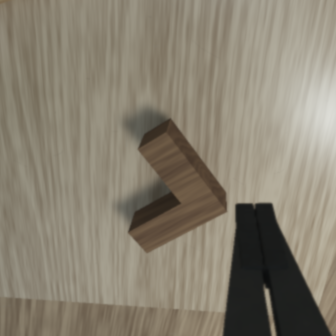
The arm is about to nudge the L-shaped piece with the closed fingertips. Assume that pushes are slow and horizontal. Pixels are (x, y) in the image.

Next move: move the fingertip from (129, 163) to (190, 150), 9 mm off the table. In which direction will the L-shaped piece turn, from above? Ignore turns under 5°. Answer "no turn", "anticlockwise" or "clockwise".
clockwise
